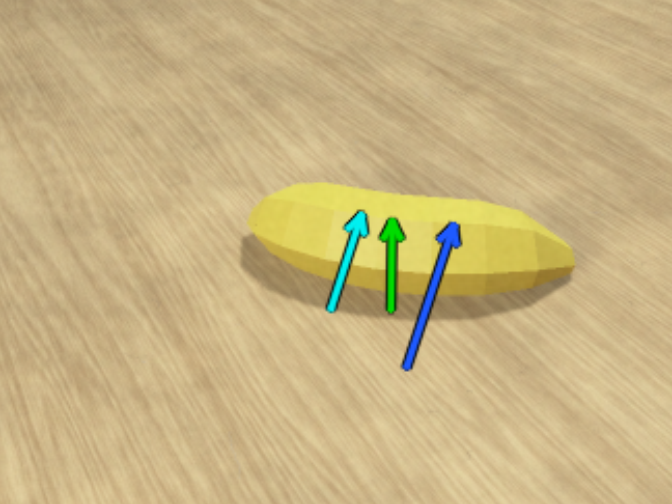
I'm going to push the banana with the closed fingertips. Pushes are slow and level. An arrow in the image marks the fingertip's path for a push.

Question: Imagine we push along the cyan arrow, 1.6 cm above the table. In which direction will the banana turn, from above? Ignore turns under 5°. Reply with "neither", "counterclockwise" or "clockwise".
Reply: clockwise
